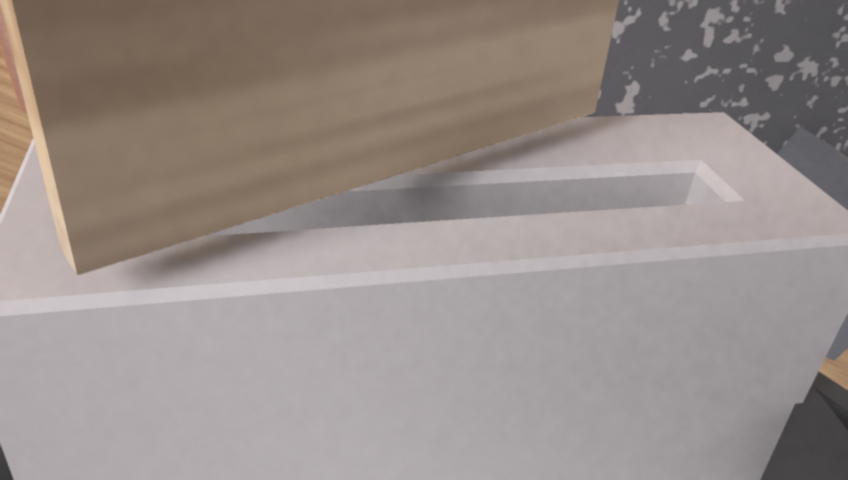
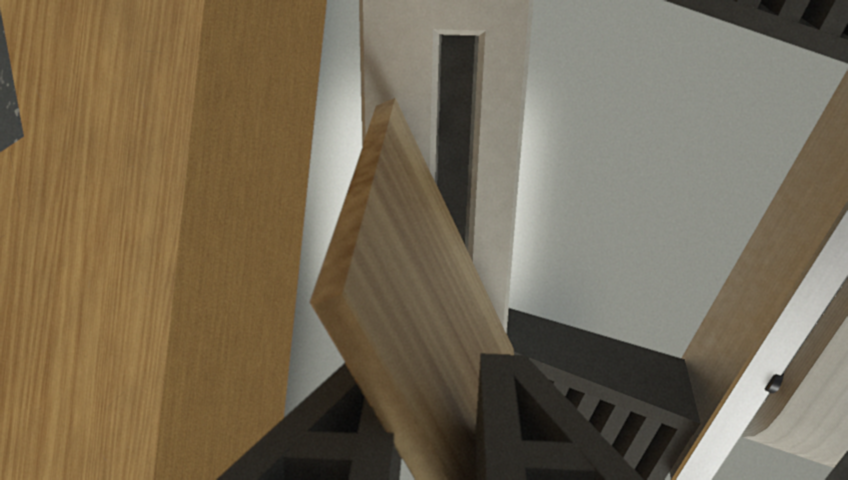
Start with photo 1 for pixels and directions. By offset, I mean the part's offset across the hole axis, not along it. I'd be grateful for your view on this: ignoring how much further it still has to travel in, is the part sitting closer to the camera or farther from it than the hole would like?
closer
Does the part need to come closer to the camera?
No.
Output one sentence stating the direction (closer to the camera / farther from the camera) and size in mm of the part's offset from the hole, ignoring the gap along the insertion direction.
The part is 1.0 mm closer to the camera.
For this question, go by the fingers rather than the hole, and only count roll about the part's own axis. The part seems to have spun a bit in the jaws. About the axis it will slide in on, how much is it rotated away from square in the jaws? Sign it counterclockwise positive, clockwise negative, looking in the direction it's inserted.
25°
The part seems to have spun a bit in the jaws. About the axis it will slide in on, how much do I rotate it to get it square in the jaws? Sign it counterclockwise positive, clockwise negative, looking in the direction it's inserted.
-25°
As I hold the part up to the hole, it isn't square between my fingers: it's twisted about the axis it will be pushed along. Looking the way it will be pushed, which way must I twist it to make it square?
Clockwise
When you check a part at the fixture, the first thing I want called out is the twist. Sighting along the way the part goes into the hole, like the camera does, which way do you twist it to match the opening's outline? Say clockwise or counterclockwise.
clockwise
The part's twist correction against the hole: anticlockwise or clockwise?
The twist correction is clockwise.
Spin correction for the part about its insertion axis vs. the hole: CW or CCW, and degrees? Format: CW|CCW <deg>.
CW 25
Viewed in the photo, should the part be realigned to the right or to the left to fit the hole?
Right
